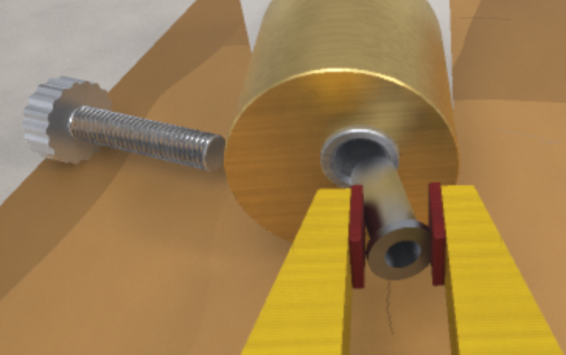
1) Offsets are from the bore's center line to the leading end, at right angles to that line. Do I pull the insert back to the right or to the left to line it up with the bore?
left
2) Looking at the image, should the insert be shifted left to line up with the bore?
Yes
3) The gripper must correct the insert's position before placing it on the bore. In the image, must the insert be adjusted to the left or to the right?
To the left
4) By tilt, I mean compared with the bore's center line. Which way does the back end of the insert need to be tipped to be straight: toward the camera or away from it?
The back end needs to be tipped away from the camera.
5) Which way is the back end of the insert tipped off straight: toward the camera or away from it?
The back end is tipped toward the camera.
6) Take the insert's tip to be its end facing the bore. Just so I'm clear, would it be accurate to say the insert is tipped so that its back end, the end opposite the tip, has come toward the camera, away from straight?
Yes
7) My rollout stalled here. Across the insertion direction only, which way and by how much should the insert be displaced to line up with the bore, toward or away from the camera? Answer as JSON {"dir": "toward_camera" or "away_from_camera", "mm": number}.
{"dir": "toward_camera", "mm": 2}
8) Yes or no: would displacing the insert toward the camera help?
Yes
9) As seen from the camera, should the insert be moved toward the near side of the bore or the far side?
near
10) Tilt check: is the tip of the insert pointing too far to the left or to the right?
left
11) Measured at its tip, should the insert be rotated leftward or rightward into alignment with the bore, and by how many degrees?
Rightward, 13.3°
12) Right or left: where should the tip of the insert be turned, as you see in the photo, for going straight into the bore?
right
